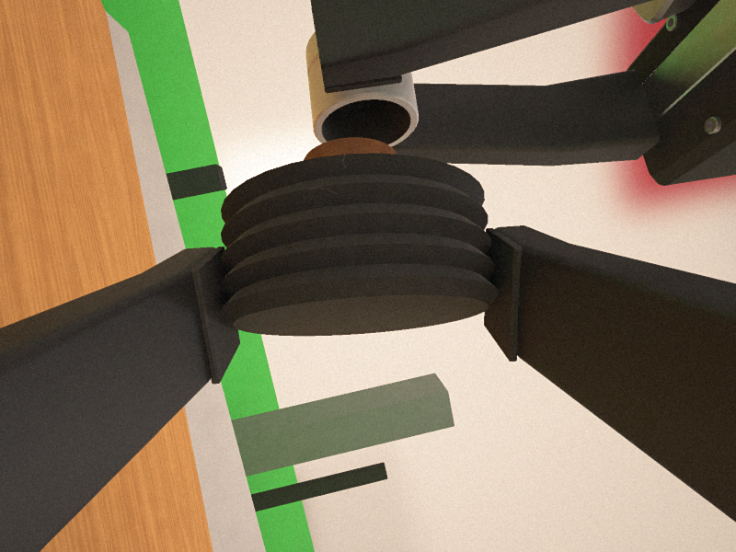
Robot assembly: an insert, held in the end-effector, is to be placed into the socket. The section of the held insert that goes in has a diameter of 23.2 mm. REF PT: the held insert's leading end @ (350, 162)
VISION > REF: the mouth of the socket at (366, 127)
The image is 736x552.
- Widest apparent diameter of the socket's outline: 90 px
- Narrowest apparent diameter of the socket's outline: 50 px
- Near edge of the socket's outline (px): (363, 100)
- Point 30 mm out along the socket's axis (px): (380, 236)
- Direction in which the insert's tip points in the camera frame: [-0.07, -0.97, 0.23]
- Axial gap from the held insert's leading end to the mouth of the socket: 13.8 mm
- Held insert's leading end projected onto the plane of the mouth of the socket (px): (344, 111)
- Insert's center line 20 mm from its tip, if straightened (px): (360, 243)
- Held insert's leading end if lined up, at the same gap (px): (372, 175)

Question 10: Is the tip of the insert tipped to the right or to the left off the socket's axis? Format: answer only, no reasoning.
Right

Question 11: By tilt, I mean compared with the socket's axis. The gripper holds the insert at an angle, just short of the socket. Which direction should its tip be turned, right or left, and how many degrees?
Left, 2.6 degrees

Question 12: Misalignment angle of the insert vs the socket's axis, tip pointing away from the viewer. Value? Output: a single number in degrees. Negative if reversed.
0.3

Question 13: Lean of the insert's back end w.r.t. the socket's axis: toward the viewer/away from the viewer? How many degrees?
Toward, 0.3 degrees

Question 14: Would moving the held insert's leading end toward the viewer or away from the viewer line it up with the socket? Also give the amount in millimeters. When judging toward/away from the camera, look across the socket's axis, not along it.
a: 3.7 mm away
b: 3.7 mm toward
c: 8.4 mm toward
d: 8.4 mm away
d

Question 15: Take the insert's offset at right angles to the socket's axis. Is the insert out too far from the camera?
No
